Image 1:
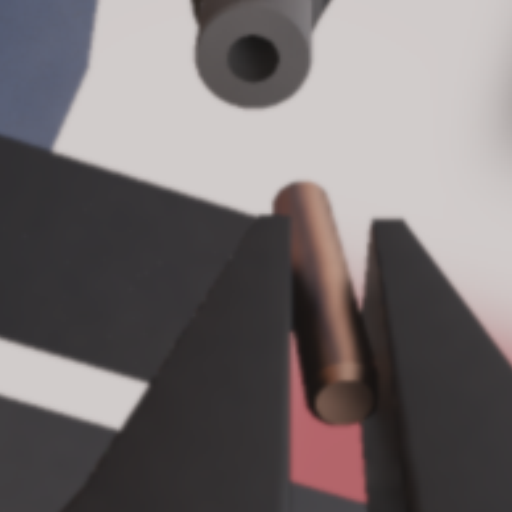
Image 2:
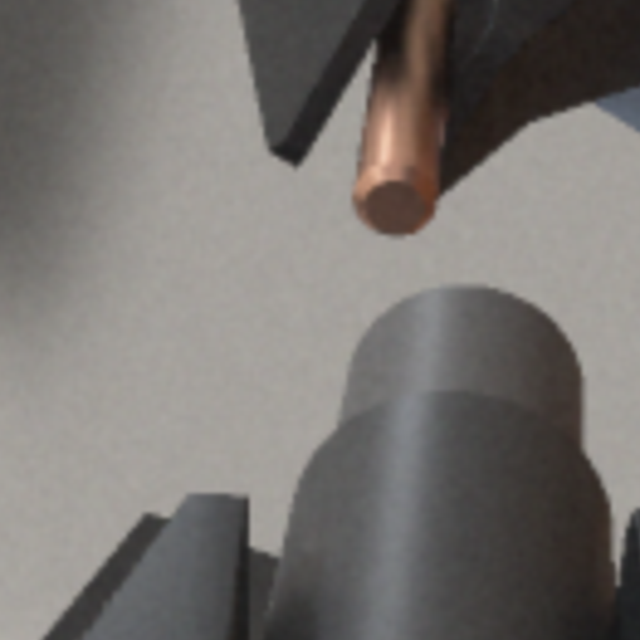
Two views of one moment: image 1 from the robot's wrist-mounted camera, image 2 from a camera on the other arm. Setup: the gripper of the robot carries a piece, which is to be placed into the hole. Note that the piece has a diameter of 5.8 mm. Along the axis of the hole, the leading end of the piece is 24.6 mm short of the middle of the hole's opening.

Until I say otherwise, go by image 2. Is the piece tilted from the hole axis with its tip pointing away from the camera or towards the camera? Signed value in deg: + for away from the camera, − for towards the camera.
9.6
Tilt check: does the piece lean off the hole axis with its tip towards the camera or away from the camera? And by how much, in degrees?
Away, 9.6 deg
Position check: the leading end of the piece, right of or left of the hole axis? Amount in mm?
Left, 6.0 mm
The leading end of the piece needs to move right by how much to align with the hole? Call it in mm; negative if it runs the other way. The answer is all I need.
6.0
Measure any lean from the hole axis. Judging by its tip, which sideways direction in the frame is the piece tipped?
Right
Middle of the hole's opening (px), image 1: (253, 59)
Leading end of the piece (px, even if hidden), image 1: (300, 203)
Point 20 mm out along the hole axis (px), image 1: (247, 152)
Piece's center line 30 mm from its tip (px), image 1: (341, 387)
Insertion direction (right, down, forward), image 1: [0.03, -0.64, 0.77]
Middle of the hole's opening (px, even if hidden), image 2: (464, 391)
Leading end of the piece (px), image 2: (394, 207)
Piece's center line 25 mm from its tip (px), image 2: (417, 22)
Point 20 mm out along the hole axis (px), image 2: (479, 243)
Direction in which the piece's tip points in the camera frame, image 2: [-0.09, 0.75, -0.66]
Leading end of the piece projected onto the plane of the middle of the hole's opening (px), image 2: (361, 381)
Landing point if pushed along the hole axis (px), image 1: (298, 81)
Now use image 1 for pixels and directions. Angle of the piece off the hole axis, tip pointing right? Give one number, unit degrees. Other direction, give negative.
-5.3
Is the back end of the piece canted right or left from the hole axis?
Right
